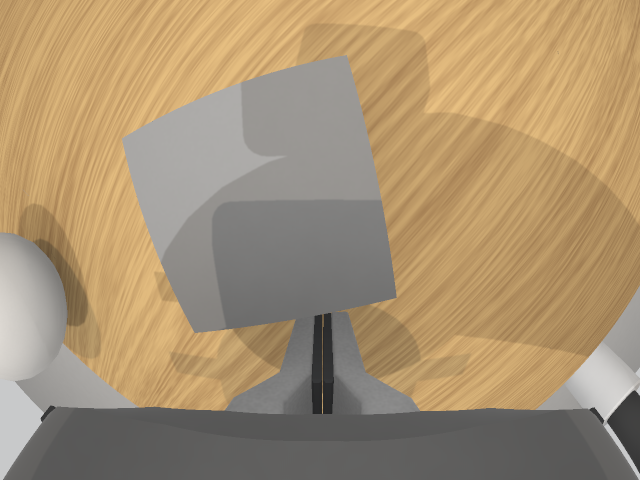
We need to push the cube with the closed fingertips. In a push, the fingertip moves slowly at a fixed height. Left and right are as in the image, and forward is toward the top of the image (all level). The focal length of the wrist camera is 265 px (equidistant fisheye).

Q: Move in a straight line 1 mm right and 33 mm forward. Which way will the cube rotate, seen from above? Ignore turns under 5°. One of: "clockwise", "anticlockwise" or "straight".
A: anticlockwise

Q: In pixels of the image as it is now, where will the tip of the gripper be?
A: [329, 238]

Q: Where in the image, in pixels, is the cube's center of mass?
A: [273, 194]

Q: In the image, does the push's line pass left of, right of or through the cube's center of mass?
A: Right of it
